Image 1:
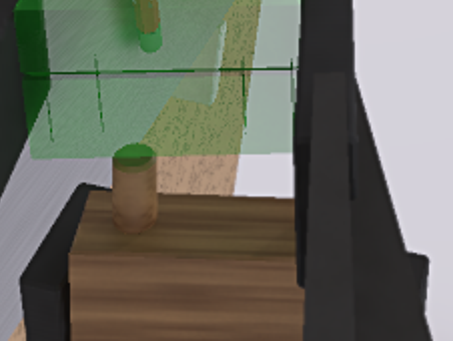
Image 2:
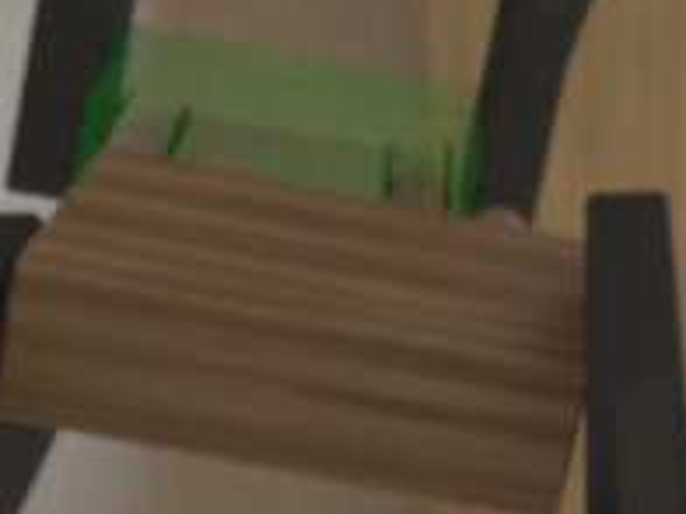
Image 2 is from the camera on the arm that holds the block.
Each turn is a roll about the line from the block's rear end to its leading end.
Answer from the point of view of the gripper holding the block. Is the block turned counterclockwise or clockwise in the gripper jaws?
clockwise
